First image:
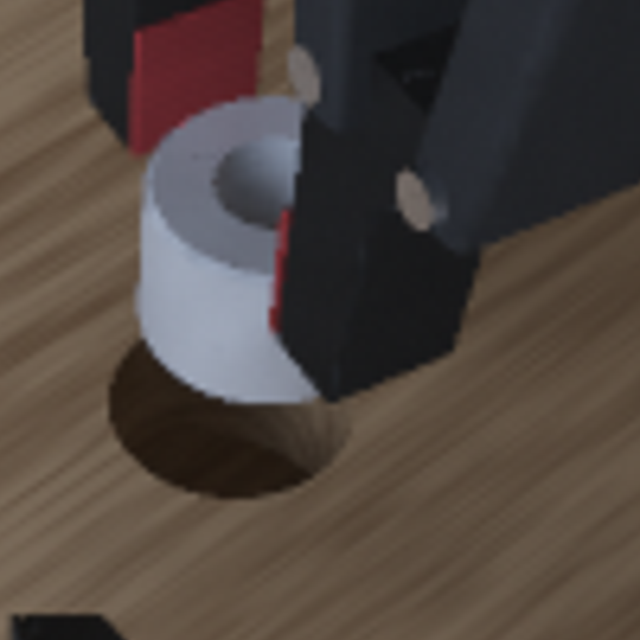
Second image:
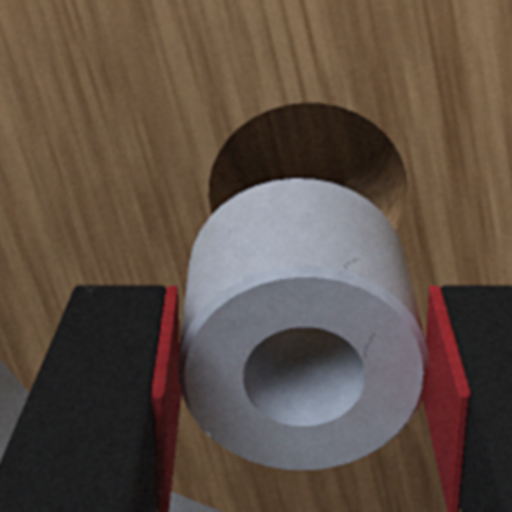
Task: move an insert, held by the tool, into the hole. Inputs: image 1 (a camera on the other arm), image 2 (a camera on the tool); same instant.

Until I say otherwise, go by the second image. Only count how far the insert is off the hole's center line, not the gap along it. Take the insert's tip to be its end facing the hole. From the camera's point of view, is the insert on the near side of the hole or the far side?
The far side.
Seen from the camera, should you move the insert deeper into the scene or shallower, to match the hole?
Shallower
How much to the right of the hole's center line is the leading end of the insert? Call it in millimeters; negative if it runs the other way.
-2.0
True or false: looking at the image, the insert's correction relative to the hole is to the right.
True
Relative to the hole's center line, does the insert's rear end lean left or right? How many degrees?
0°
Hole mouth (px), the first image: (231, 402)
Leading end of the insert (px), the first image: (264, 308)
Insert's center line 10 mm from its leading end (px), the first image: (272, 235)
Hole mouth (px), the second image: (307, 192)
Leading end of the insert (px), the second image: (297, 274)
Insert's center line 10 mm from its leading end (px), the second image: (301, 332)
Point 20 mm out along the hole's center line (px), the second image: (316, 289)
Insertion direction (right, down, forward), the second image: [0.00, -0.34, 0.94]
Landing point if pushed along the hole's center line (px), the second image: (293, 203)
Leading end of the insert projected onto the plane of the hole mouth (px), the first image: (253, 408)
